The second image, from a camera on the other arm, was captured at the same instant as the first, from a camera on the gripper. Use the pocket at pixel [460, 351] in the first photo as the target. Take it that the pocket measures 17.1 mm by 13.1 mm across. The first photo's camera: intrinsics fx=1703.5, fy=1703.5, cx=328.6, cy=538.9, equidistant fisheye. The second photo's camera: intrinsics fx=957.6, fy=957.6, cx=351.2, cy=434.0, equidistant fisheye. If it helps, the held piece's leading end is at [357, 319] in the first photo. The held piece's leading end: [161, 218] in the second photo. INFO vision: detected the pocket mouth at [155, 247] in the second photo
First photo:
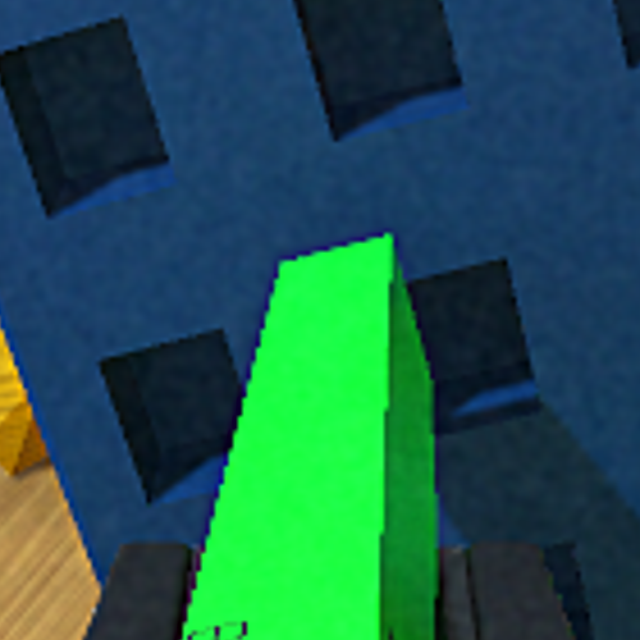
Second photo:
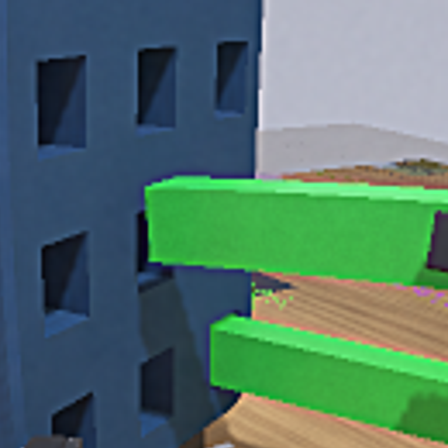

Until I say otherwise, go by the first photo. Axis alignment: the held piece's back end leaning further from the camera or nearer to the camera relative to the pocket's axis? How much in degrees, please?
5° nearer
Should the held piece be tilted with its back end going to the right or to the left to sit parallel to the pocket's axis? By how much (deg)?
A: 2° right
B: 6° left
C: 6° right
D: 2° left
A
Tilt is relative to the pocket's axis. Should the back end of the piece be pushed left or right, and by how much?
Right, 2°
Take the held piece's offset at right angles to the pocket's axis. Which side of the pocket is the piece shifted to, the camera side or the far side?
The camera side, 7.5 mm.
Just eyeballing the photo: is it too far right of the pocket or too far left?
It's too far left.
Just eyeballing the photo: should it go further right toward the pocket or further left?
It should go further right.
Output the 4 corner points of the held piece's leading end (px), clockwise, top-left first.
[289, 265], [387, 240], [424, 373], [328, 396]
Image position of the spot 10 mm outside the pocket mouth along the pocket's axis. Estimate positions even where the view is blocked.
[467, 393]
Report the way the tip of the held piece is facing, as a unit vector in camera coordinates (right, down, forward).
[0.04, -0.41, 0.91]
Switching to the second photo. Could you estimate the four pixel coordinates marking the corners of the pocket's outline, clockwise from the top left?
[136, 213], [173, 200], [173, 278], [137, 295]
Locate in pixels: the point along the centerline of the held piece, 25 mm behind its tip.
[274, 225]
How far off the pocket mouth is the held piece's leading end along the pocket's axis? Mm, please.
7.4 mm
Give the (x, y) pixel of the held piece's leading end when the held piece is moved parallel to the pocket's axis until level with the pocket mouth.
[131, 214]
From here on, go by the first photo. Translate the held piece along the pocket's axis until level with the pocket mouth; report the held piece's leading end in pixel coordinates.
[356, 291]
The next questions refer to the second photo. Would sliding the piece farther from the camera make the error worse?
No
